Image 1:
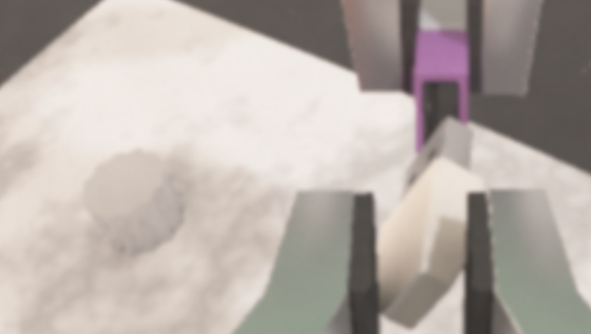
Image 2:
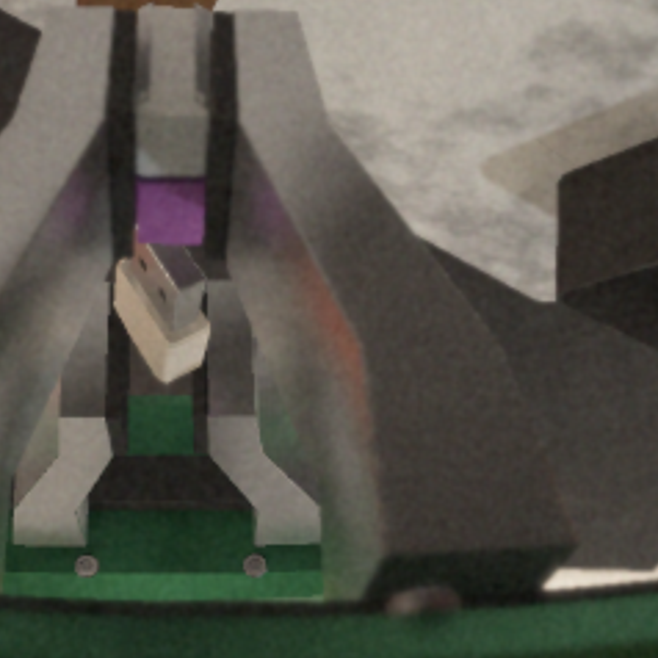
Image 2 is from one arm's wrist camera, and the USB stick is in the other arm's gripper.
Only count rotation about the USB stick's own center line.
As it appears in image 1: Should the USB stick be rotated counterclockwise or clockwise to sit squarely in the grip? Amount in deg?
Counterclockwise, 31°
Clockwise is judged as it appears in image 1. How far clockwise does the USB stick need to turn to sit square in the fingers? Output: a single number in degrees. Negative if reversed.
-31
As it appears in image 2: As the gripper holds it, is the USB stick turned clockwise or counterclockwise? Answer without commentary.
Counterclockwise
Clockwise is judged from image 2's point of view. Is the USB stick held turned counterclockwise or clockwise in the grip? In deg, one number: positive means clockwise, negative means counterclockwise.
-31
